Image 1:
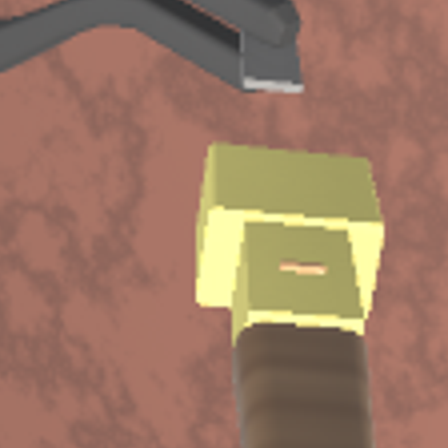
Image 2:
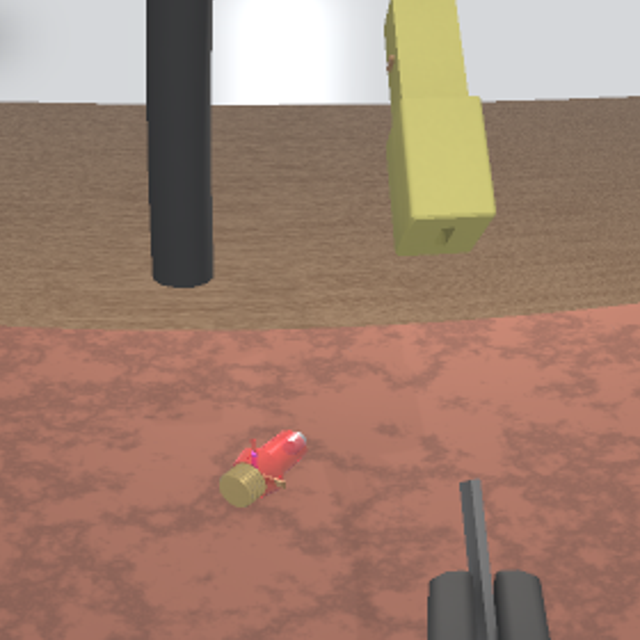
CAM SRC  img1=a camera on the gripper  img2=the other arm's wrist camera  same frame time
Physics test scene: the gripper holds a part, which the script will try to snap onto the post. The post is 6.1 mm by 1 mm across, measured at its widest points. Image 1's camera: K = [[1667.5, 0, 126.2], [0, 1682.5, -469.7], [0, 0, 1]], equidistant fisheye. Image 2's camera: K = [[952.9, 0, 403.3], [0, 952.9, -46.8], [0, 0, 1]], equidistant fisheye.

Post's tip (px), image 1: (273, 86)
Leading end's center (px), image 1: (282, 195)
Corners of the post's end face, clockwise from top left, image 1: (244, 78), (303, 84), (302, 93), (242, 87)
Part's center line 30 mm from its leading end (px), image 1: (300, 369)
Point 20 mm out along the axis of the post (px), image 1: (281, 165)
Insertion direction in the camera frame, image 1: [0.05, -0.04, 1.00]
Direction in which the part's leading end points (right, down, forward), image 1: [0.04, -0.04, 1.00]
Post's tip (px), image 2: (469, 480)
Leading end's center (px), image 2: (443, 237)
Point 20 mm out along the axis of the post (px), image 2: (449, 294)
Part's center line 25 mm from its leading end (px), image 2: (421, 35)
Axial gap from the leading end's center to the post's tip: 26 mm
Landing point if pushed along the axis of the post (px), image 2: (470, 480)
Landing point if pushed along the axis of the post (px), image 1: (271, 86)
